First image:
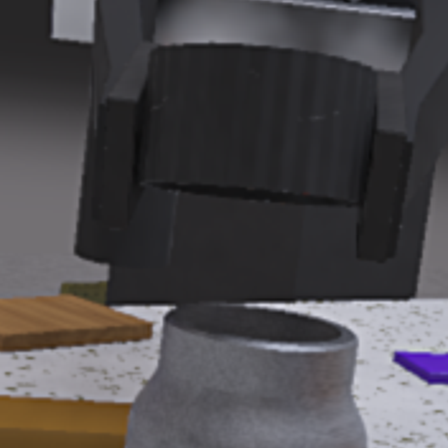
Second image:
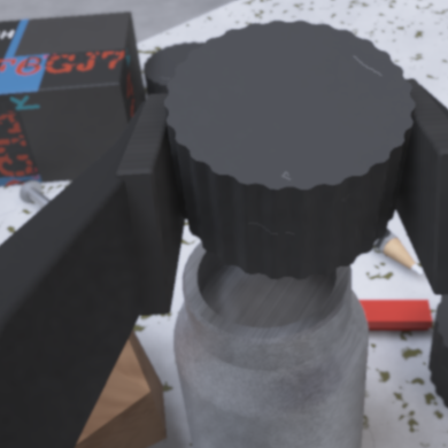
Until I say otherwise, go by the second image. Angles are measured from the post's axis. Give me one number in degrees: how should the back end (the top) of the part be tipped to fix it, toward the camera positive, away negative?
-9°
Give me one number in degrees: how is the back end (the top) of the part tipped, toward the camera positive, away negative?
+9°
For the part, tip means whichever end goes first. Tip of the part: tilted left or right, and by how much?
Left by 2°
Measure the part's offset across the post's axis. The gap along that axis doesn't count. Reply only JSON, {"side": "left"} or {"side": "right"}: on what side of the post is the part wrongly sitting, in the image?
{"side": "right"}
